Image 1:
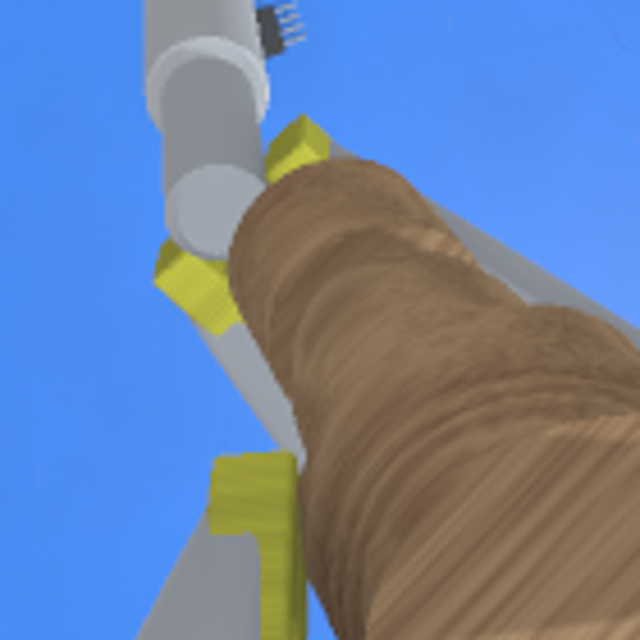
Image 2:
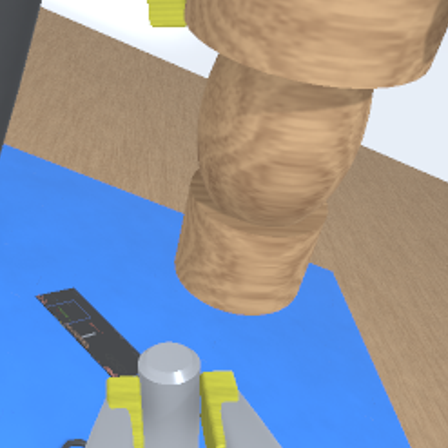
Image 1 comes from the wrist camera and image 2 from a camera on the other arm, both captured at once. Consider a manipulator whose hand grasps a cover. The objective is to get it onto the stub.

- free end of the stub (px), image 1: (219, 219)
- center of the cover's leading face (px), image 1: (331, 255)
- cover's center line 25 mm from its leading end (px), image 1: (397, 351)
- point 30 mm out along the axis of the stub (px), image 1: (229, 325)
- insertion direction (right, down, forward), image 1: [-0.17, -0.42, 0.89]
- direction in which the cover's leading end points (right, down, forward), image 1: [-0.37, -0.40, 0.84]
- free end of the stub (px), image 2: (169, 356)
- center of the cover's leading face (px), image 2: (236, 272)
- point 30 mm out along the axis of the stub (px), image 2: (167, 251)
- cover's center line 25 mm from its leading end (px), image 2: (265, 173)
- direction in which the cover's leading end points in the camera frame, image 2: [-0.11, 0.74, 0.66]
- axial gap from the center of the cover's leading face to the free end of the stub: 26 mm
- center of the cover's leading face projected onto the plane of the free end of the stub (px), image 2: (231, 364)
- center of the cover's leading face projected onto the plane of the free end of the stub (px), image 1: (312, 168)
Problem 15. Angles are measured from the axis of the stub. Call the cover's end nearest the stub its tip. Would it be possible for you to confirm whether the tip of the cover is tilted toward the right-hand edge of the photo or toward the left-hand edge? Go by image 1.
It is tilted toward the left-hand edge.
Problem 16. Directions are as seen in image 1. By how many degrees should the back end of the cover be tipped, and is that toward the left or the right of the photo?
12°, toward the left.
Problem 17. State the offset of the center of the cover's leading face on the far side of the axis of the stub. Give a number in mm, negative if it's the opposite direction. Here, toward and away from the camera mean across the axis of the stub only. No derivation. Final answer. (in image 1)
-6
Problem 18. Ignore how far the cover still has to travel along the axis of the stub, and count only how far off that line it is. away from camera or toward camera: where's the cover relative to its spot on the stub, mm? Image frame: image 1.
toward camera, 6 mm
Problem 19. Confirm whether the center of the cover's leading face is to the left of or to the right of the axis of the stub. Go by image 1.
right
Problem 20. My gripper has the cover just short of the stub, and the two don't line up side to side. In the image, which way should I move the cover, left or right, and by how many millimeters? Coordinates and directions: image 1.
Left, 14 mm
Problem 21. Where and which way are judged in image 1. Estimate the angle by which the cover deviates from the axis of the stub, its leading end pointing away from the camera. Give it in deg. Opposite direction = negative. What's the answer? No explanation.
-1
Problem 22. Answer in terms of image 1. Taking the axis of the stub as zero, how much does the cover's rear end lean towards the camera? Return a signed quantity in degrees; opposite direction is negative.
-1
